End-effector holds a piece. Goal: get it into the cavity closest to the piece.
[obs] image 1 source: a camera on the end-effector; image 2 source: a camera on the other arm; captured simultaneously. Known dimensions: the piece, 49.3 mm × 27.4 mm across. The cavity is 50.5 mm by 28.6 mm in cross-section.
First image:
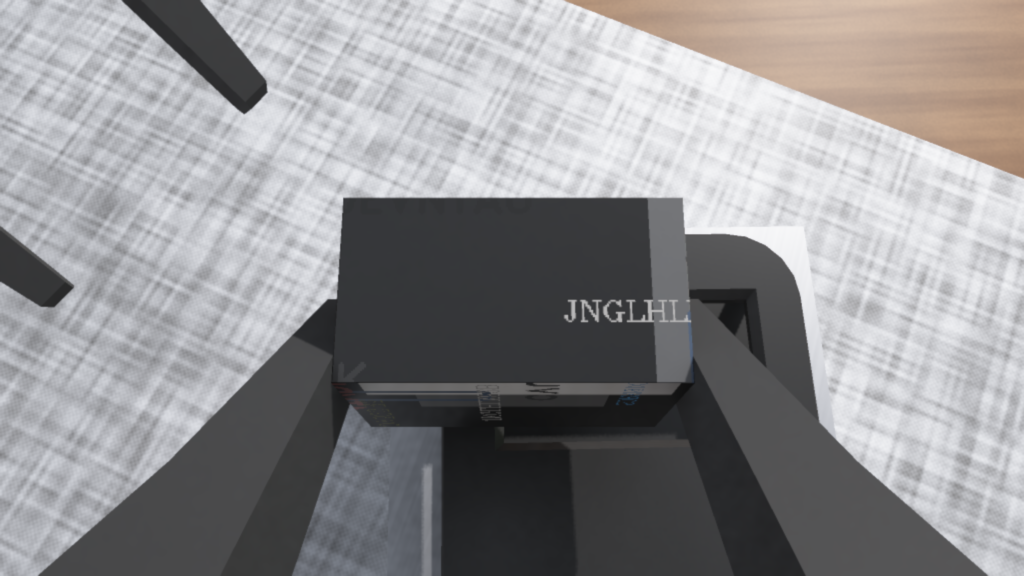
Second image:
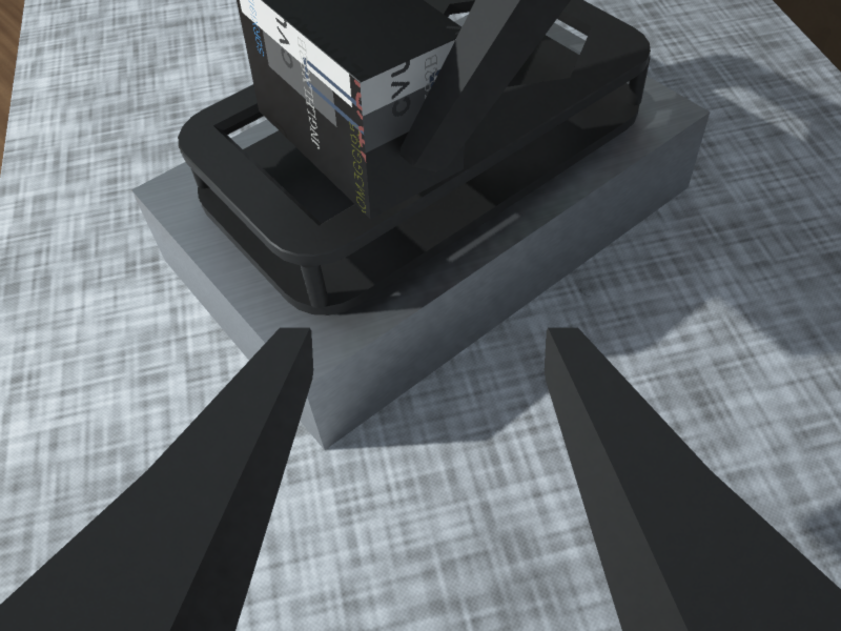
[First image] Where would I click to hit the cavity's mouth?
(630, 366)
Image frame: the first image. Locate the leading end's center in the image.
(513, 350)
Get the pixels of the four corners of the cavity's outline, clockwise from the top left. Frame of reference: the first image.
(501, 300), (748, 296), (766, 436), (504, 441)
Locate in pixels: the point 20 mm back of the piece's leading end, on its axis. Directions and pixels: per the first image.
(513, 320)
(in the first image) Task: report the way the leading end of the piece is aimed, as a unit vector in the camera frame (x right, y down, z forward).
[0.00, 0.32, 0.95]
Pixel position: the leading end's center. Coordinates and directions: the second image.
(357, 139)
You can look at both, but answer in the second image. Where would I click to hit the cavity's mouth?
(311, 146)
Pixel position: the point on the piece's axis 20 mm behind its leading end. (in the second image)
(351, 70)
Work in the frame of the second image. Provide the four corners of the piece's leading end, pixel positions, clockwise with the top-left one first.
(259, 111), (347, 72), (463, 169), (370, 219)
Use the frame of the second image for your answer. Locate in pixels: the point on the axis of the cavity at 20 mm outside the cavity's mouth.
(298, 86)
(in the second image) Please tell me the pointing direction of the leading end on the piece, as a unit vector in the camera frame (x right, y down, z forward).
[0.00, 0.61, 0.79]
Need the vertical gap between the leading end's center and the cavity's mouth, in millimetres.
16.1
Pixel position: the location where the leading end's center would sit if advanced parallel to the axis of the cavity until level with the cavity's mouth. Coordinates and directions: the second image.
(365, 187)
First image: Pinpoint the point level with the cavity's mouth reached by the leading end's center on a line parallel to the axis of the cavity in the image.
(510, 374)
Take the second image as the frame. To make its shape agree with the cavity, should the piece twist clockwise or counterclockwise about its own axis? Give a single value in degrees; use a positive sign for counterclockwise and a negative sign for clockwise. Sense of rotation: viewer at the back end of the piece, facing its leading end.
+1.4
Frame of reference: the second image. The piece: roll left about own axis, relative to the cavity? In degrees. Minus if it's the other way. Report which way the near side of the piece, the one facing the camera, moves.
+1.4
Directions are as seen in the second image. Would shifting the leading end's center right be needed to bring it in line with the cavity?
no
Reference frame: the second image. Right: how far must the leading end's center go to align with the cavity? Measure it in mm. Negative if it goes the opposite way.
-12.3
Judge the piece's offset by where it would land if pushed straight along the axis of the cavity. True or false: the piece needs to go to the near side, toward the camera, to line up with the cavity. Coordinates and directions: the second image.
False
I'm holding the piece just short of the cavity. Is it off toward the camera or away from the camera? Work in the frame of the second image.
It's off toward the camera.
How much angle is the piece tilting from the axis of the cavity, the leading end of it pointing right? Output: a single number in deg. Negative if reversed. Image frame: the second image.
-3.0
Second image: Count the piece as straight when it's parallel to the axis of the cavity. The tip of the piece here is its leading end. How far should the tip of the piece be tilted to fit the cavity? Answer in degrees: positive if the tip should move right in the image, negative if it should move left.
+3.0°
